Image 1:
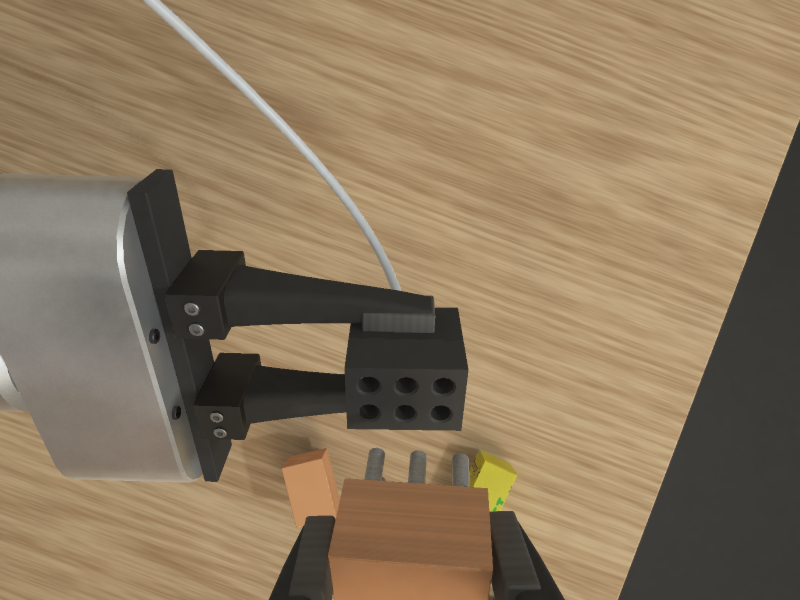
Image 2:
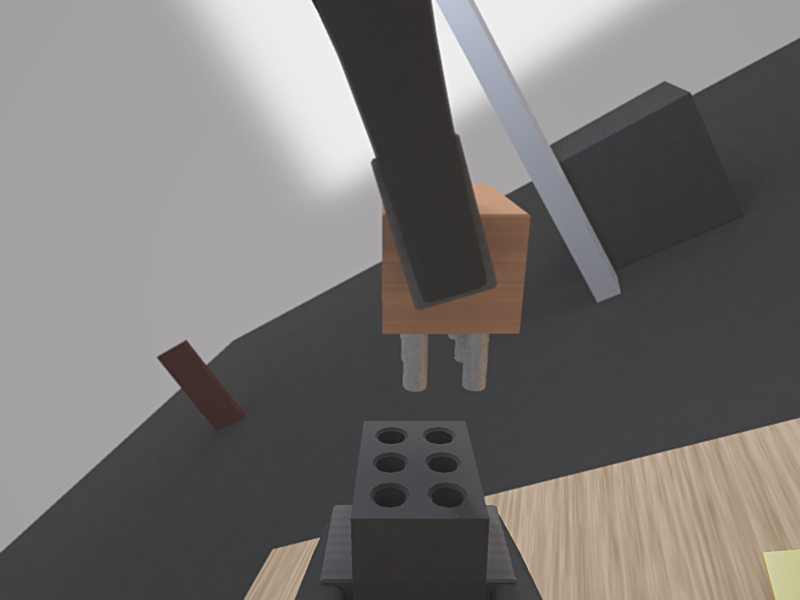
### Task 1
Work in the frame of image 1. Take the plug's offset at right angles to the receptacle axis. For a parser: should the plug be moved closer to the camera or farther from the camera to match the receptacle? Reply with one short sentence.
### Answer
It should be moved closer to the camera.
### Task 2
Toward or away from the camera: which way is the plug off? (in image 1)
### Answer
Away from the camera
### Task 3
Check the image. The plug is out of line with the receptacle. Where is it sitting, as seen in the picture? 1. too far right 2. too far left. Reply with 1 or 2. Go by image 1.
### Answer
1
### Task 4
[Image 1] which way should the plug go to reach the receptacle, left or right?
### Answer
left
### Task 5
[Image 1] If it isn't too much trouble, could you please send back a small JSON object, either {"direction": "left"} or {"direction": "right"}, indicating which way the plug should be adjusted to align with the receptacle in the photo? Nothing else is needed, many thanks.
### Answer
{"direction": "left"}
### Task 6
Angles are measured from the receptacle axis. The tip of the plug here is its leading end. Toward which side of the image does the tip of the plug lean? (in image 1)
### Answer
Right
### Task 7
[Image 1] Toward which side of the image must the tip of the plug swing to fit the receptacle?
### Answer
Left
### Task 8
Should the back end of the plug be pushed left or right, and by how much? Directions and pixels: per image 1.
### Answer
Right, 5°
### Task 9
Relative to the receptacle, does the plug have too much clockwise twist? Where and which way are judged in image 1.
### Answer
No.
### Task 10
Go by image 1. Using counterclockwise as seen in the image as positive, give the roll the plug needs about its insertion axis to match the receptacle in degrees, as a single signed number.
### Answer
-2
